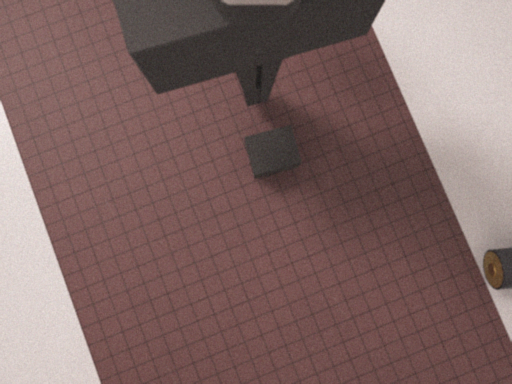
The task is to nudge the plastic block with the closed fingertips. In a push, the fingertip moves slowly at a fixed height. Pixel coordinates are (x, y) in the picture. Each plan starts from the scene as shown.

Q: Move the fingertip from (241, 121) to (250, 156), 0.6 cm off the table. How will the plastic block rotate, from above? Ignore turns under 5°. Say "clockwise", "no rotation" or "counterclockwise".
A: counterclockwise

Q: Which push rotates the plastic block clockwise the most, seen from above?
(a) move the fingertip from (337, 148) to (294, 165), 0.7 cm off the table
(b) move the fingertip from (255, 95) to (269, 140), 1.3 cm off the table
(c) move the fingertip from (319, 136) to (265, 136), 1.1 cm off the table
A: (a)

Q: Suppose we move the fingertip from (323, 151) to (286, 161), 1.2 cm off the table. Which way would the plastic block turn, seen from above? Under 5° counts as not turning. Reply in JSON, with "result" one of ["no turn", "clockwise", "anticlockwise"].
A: {"result": "clockwise"}

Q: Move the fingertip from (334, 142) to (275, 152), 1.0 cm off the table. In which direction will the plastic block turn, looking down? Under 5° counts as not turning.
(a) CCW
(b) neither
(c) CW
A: b

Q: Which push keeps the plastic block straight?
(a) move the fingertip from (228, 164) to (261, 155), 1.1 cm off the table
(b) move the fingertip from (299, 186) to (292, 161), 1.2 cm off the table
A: (a)
